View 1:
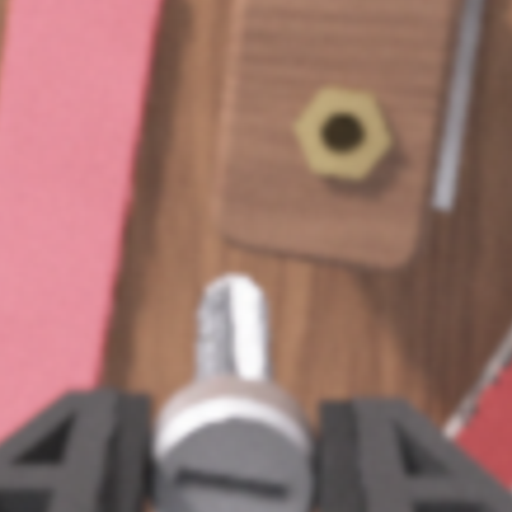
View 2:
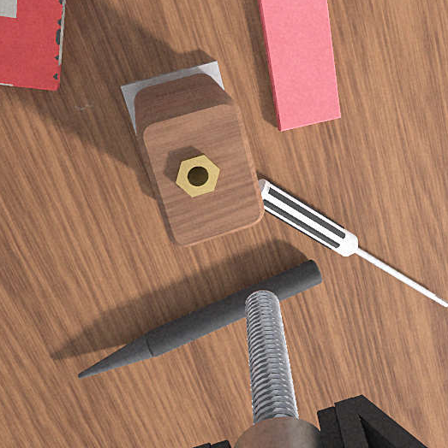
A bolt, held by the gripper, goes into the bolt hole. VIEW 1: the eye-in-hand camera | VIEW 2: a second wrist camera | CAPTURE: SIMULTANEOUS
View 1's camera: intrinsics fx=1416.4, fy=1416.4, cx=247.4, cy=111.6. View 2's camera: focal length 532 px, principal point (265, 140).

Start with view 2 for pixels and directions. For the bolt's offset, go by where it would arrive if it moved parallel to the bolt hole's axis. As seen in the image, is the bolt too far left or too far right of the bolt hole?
Too far right

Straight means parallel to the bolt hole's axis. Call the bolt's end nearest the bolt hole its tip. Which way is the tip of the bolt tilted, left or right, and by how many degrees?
Right, 10 degrees

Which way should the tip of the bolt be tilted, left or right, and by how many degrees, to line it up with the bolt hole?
Left, 10 degrees
